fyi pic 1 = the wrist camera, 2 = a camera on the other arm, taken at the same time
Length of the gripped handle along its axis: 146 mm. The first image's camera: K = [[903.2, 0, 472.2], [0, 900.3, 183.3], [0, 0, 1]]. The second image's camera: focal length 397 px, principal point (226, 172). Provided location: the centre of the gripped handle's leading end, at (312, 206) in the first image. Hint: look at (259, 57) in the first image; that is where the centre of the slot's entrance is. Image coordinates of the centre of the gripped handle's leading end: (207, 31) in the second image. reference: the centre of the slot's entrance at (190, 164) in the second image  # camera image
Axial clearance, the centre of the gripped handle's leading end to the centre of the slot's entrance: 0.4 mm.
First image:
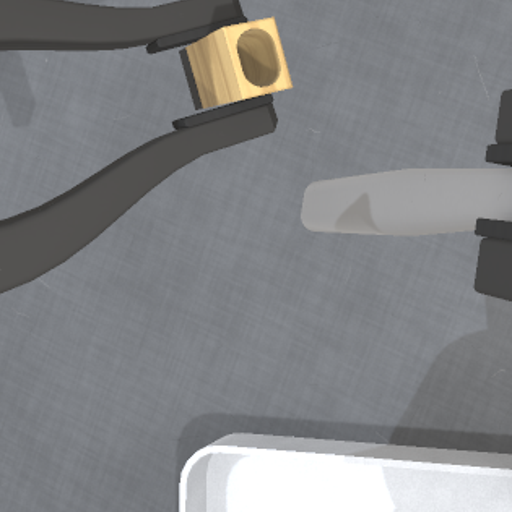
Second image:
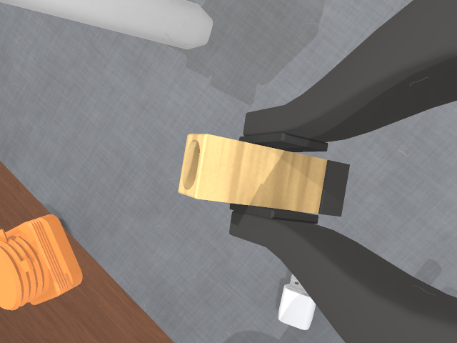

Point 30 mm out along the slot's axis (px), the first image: (307, 40)

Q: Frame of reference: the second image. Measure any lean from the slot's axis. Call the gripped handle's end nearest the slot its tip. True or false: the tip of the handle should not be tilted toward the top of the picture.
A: True

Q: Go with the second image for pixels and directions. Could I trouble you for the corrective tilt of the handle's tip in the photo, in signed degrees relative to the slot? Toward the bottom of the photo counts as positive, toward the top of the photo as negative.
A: +4°
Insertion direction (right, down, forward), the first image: [-0.48, -0.02, 0.88]
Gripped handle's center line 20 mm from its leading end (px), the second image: (123, 7)
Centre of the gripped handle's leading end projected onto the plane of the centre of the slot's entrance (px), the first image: (311, 206)

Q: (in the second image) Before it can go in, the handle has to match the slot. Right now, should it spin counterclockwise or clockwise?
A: counterclockwise

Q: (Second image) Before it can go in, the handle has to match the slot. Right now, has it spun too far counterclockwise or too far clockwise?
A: clockwise
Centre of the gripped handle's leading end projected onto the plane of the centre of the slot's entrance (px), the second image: (208, 32)
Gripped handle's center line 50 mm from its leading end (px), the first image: (401, 202)
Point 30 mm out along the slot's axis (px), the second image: (50, 140)

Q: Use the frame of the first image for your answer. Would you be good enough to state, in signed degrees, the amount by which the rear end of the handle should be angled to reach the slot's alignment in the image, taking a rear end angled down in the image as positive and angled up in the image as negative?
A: +4°

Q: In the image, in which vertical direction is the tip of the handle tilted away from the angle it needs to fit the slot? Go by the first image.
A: Down
